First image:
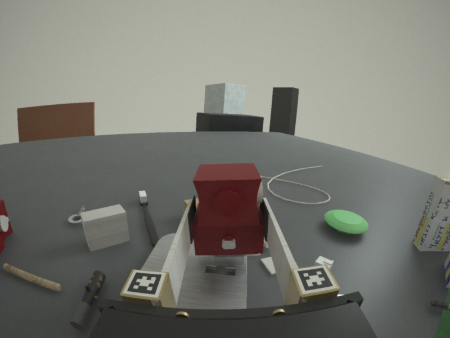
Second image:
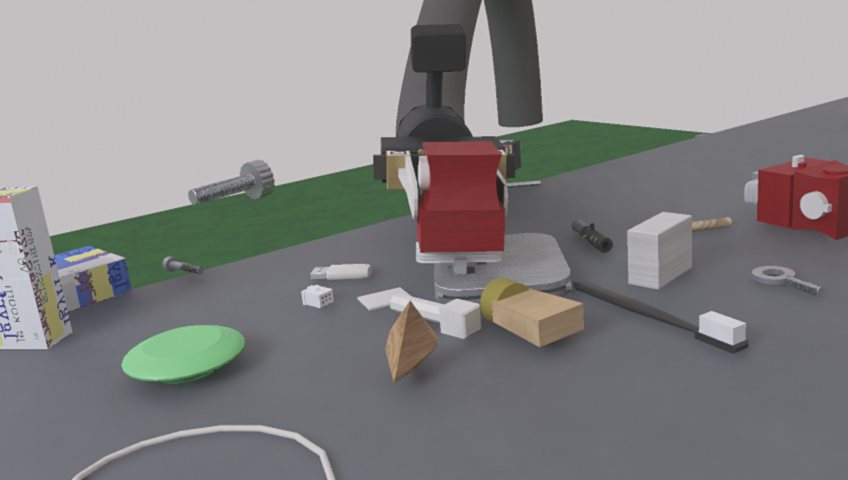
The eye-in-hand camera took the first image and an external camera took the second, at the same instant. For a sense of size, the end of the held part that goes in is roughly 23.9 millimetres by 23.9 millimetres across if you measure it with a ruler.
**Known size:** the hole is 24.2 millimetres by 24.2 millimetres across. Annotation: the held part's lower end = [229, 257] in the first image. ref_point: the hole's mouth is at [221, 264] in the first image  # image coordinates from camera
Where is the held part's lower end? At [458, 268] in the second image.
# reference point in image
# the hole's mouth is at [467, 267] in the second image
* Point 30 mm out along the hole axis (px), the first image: [223, 235]
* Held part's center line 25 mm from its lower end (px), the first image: [228, 233]
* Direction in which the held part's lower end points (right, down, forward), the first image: [0.03, 0.96, 0.27]
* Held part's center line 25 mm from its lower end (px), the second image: [459, 230]
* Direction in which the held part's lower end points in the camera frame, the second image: [-0.01, 0.96, 0.30]
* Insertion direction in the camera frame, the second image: [0.09, 0.95, 0.29]
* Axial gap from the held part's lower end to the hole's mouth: 2 mm
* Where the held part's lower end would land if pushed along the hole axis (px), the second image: [458, 271]
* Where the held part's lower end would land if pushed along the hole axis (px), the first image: [229, 259]
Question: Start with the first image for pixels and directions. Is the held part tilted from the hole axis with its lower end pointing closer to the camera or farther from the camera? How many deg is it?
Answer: 0°
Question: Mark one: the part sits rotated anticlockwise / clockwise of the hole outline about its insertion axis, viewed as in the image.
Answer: anticlockwise
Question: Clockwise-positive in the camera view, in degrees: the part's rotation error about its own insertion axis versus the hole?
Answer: -5°
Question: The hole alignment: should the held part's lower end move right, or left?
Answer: Left
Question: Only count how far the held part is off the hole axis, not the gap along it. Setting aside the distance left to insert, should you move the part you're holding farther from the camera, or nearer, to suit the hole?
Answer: Nearer
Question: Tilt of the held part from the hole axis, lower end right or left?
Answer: Right
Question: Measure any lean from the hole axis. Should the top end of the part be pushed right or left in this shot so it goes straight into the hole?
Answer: Right.
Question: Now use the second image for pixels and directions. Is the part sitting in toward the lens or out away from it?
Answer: in
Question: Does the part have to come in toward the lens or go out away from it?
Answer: out
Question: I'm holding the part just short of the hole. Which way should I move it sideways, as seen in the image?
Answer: Right.
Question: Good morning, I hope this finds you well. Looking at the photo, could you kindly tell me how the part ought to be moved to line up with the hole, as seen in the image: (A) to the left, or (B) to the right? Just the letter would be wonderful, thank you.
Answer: B
